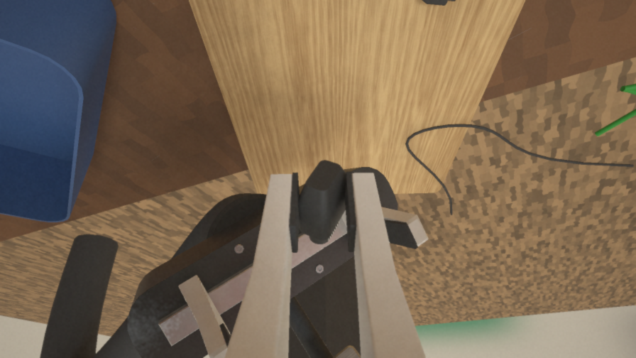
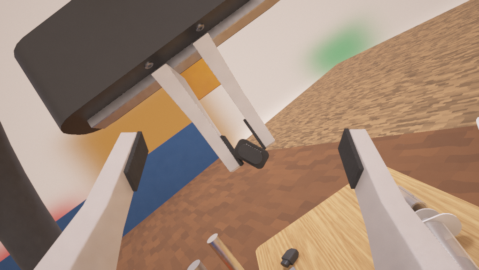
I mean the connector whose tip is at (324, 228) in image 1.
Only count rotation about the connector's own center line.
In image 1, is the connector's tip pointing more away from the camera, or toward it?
Away
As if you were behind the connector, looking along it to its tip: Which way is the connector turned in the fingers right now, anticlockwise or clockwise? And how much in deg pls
26 deg clockwise
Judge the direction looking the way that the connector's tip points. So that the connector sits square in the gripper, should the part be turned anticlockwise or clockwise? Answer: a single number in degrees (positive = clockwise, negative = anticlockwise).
-26
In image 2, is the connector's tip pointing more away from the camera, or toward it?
Toward
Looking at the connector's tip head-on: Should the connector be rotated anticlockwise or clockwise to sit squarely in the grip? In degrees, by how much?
26 deg clockwise
